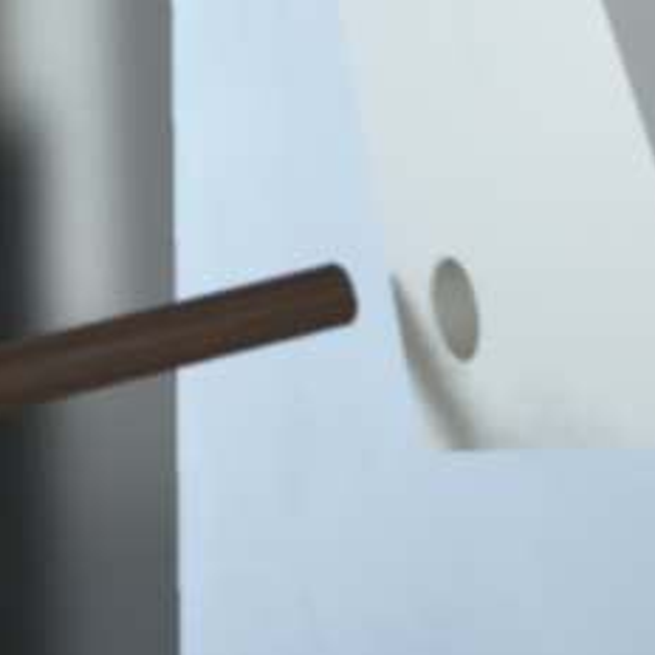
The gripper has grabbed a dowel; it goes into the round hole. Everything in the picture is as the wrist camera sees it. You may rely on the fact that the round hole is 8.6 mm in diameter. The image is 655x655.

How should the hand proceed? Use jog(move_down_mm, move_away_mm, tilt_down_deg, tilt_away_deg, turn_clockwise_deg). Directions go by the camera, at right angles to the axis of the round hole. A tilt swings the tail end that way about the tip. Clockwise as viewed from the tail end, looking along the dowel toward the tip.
jog(2.4, -16.5, -10, -6, 0)

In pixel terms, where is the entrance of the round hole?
(453, 309)

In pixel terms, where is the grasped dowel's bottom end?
(350, 291)

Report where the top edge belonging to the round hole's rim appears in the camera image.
(445, 258)

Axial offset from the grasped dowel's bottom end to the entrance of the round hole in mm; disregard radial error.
3.4 mm

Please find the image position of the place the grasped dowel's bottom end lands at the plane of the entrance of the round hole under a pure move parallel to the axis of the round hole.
(380, 289)

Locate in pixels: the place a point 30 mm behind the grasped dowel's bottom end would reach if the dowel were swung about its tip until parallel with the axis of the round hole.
(62, 311)
